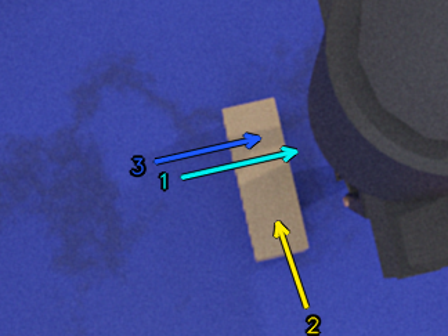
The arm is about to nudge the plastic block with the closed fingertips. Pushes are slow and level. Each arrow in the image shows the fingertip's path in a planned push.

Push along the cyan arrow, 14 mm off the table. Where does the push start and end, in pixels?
From (182, 177) to (295, 151)

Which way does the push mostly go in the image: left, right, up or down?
right

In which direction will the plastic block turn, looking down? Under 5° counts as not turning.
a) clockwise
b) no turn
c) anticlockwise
a
